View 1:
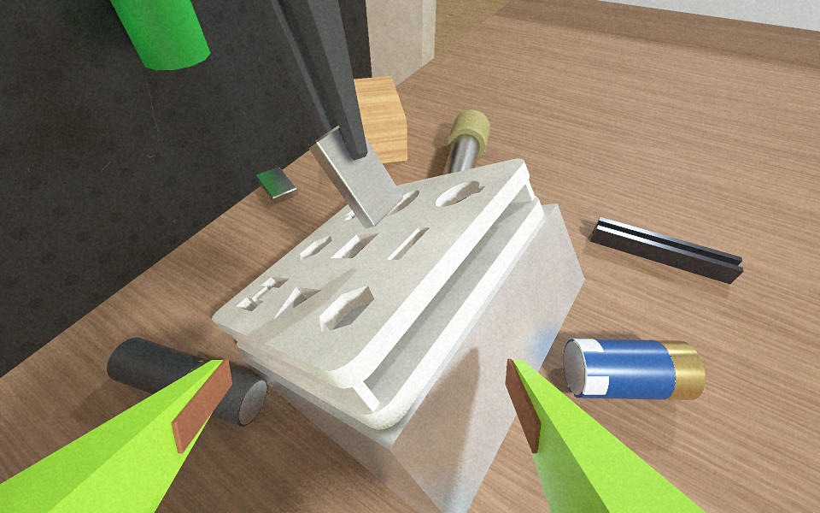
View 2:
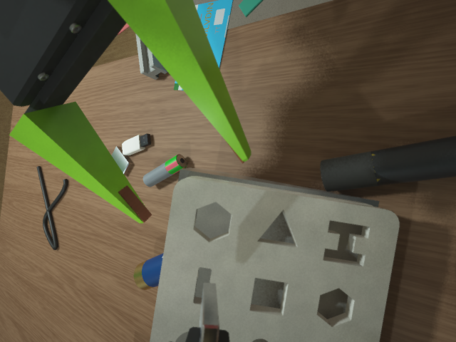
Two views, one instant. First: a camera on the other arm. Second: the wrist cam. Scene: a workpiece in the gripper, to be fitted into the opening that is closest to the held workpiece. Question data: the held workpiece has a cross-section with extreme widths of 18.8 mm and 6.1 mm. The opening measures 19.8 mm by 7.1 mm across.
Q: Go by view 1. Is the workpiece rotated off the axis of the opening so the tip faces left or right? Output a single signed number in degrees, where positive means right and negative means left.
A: 3
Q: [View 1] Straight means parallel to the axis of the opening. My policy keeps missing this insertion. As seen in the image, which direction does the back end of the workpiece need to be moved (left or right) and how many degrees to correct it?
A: Right, 3 degrees
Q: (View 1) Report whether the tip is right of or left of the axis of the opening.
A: left
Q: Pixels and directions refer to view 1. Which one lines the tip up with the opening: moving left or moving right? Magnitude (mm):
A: right, 1.9 mm
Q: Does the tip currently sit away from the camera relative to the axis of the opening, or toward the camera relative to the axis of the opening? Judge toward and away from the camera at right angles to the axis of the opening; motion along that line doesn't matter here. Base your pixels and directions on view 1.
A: away
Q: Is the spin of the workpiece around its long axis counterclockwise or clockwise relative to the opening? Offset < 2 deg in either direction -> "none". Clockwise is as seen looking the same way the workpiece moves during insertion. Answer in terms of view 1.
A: counterclockwise
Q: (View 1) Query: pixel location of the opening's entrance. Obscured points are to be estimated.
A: [408, 243]
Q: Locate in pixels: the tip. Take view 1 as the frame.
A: [385, 213]
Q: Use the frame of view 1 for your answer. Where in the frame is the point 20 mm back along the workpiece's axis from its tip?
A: [353, 166]
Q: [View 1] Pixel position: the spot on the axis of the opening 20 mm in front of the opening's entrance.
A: [382, 197]
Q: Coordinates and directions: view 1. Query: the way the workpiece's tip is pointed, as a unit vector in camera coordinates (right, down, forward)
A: [0.52, 0.78, 0.35]
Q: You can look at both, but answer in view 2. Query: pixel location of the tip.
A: [207, 301]
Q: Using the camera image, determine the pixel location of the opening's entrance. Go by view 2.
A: [202, 286]
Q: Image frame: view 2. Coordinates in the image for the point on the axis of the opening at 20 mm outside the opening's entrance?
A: [198, 307]
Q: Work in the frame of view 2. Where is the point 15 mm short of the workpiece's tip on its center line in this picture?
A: [208, 320]
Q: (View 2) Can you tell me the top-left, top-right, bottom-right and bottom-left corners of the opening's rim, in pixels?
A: [198, 266], [211, 269], [206, 305], [192, 303]
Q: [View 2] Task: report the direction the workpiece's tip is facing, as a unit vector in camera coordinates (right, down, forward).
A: [-0.07, -0.02, 1.00]
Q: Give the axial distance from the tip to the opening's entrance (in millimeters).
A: 13.3 mm
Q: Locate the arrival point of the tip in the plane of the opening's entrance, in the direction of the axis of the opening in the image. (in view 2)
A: [209, 288]
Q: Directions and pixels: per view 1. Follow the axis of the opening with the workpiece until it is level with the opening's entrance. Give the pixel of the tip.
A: [402, 242]
